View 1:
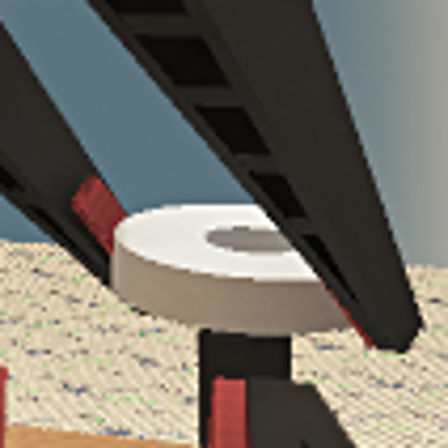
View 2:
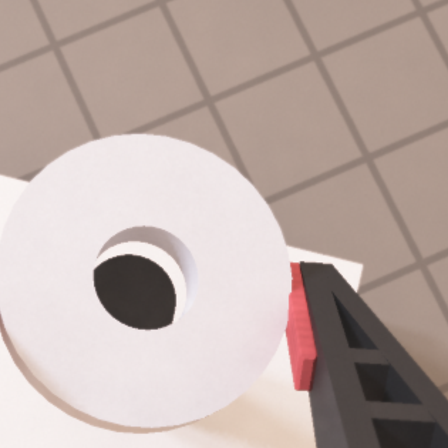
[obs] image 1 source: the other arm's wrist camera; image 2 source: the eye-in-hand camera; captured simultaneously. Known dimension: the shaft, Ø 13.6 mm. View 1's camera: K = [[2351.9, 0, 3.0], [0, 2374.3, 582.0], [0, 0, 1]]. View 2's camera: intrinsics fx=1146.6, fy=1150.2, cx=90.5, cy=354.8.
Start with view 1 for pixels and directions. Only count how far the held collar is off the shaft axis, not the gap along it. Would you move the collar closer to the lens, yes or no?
No
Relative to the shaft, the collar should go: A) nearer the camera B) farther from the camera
B
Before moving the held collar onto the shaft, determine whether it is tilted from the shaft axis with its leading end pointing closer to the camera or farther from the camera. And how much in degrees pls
Farther, 6 degrees
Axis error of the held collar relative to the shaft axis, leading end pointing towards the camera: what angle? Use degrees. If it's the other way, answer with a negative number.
-6
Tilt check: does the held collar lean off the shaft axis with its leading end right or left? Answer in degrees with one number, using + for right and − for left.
-6
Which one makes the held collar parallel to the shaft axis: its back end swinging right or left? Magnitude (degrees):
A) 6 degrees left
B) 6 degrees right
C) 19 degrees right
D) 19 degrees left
A
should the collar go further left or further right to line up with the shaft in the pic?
further left
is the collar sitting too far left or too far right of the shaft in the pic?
too far right
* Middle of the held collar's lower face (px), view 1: [248, 293]
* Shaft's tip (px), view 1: [244, 331]
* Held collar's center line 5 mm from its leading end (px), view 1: [251, 259]
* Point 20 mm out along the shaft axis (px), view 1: [241, 190]
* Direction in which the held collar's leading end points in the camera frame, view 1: [-0.04, 0.92, 0.40]
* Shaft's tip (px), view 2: [128, 300]
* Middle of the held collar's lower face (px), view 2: [136, 291]
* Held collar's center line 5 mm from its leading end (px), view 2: [142, 282]
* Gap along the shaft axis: 5.5 mm
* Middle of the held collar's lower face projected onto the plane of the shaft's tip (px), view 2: [135, 300]
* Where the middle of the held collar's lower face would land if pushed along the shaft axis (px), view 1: [249, 331]
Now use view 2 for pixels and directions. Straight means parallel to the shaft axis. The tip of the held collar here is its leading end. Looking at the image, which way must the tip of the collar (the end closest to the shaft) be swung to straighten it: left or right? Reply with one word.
right
